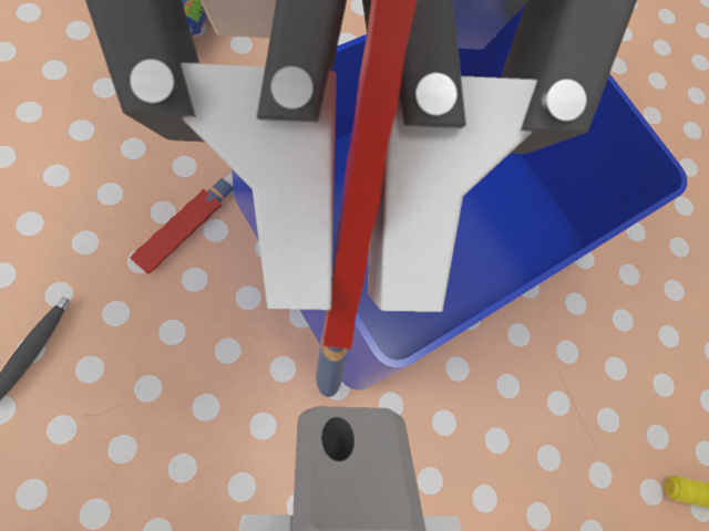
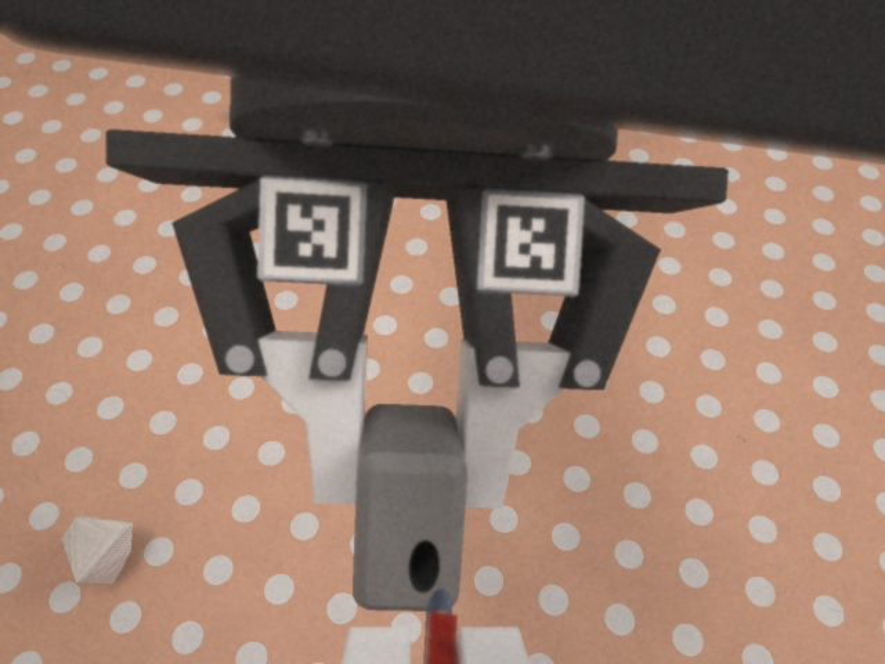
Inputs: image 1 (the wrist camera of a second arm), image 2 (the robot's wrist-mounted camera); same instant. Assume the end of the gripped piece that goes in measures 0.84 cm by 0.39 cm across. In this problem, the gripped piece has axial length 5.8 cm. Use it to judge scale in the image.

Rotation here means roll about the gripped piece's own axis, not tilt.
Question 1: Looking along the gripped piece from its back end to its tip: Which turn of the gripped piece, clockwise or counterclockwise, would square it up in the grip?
counterclockwise
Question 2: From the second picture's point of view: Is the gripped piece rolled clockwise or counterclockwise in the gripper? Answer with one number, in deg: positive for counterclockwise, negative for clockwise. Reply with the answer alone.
-3
